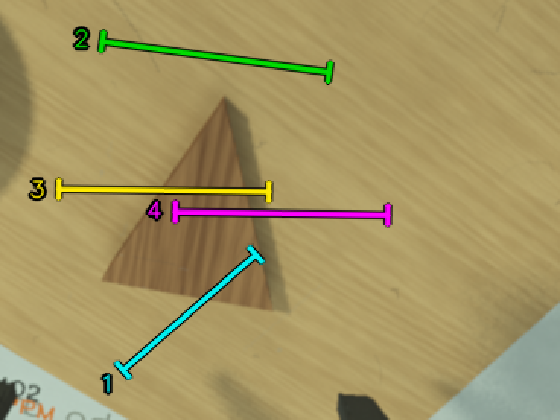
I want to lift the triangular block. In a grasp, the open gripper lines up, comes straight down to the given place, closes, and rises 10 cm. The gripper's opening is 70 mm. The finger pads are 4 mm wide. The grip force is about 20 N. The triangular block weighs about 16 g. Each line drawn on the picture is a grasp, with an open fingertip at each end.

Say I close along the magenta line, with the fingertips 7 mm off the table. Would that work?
No
